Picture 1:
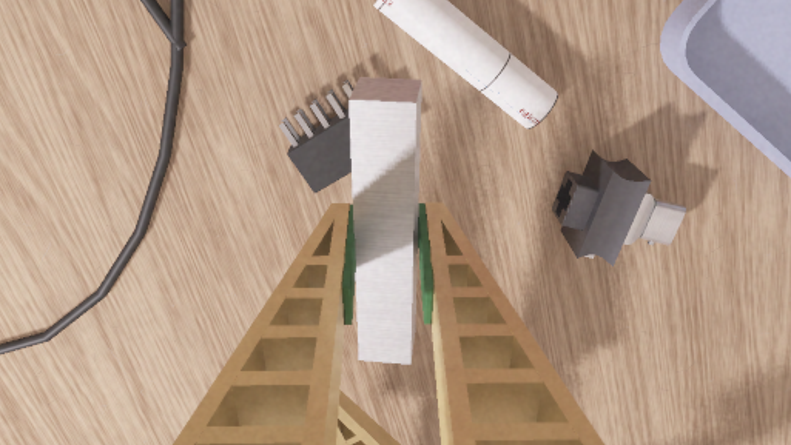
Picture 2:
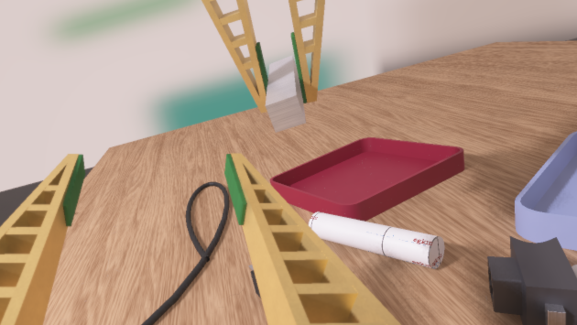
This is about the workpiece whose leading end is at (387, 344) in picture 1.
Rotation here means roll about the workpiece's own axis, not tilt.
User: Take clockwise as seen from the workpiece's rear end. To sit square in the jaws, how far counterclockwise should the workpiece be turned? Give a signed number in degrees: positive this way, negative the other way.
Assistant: 7
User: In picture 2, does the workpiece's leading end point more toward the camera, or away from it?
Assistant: toward
